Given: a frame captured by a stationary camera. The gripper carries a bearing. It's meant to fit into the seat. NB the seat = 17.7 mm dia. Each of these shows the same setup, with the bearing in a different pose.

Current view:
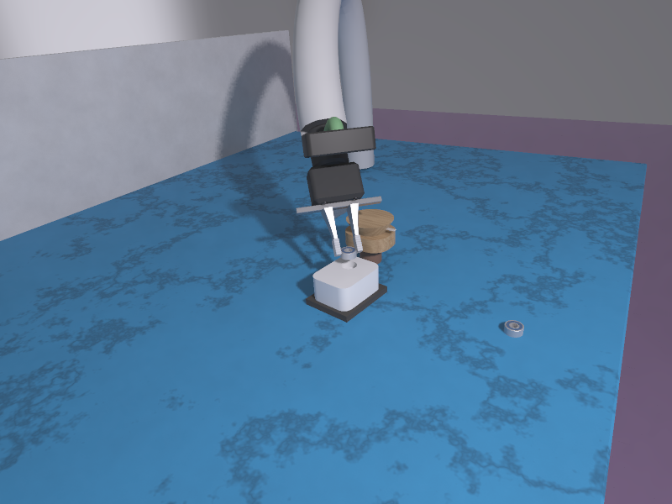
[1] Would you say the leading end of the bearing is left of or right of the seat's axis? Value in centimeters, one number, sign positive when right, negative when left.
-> 0.00
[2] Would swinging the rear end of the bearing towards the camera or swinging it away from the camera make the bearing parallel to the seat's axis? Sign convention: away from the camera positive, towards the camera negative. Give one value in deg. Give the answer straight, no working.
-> 0.0
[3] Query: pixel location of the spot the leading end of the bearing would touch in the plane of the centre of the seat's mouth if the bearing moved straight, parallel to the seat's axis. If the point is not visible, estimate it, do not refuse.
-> [349, 265]
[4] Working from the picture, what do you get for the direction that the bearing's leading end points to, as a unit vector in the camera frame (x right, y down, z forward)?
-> [0.05, 0.89, 0.46]

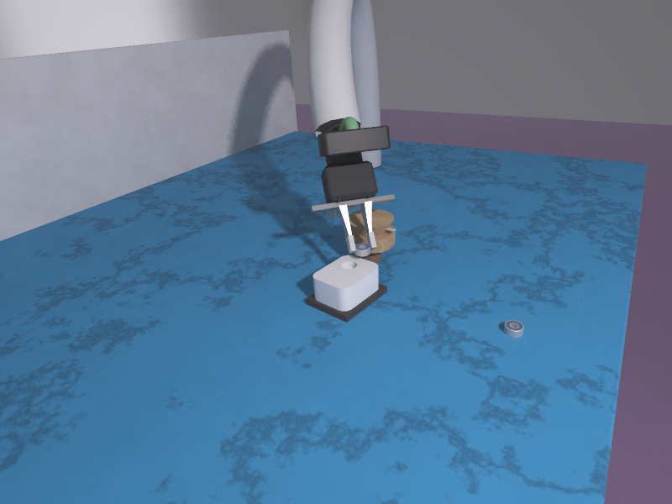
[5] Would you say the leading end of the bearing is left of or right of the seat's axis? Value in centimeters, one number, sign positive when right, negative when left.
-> 1.54
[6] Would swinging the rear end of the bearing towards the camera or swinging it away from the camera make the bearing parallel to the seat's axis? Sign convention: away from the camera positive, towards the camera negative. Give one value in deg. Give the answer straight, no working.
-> 0.0
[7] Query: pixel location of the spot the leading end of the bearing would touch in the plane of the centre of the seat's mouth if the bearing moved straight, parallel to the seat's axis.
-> [362, 259]
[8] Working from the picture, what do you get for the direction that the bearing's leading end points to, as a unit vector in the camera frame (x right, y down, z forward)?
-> [0.05, 0.89, 0.46]

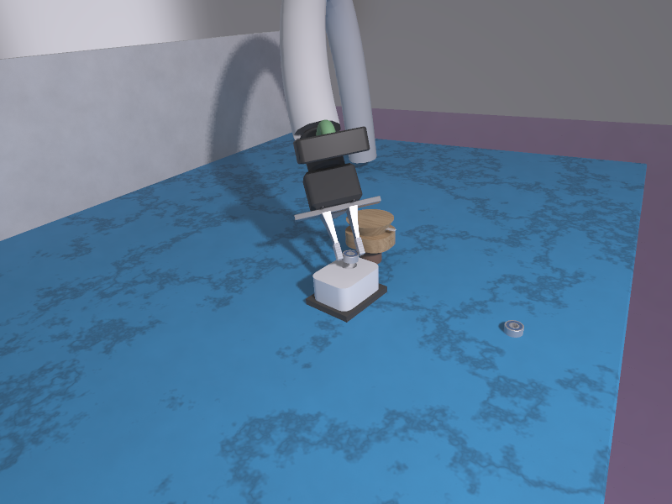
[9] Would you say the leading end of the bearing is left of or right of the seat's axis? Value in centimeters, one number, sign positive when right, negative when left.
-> 0.16
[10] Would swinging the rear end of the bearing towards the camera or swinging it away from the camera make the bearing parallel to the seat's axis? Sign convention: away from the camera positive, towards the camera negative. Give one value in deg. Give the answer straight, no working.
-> -1.7
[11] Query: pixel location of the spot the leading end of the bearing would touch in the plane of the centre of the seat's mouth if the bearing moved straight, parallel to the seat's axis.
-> [350, 269]
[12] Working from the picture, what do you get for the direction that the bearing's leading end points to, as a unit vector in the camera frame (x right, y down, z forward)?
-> [-0.04, 0.90, 0.43]

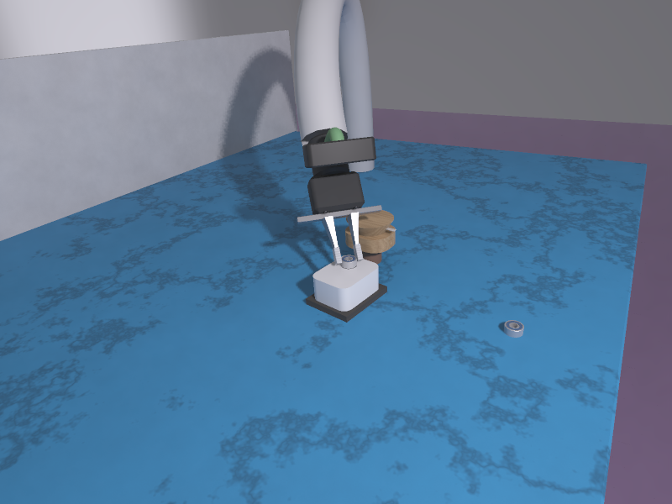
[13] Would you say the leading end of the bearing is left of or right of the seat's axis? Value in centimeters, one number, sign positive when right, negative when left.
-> 0.00
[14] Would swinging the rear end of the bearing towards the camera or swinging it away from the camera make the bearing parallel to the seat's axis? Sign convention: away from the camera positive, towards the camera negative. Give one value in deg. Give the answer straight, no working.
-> -0.2
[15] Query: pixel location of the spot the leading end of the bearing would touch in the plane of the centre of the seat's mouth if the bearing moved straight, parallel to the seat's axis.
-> [348, 265]
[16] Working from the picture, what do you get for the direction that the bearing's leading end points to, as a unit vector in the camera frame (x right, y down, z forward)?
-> [0.05, 0.89, 0.45]

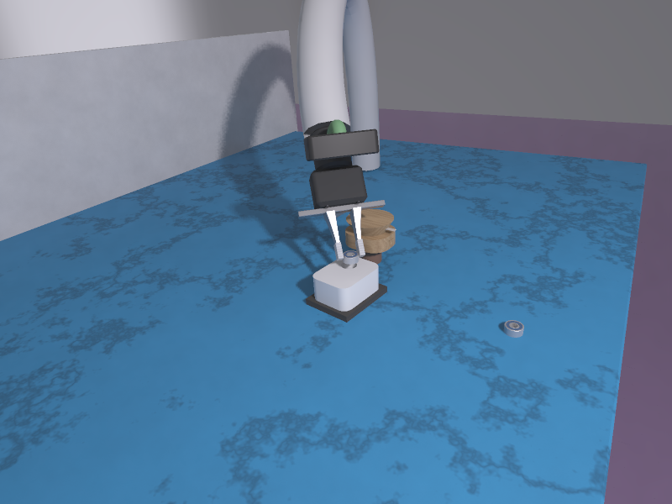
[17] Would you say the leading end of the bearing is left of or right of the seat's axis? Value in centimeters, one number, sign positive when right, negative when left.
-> 0.22
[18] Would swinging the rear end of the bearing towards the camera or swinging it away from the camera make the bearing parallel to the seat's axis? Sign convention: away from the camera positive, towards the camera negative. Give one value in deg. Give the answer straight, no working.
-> 0.0
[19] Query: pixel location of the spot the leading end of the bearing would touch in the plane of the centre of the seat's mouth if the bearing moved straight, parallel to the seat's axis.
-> [351, 268]
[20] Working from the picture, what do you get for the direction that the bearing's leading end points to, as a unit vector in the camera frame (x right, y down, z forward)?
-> [0.05, 0.89, 0.46]
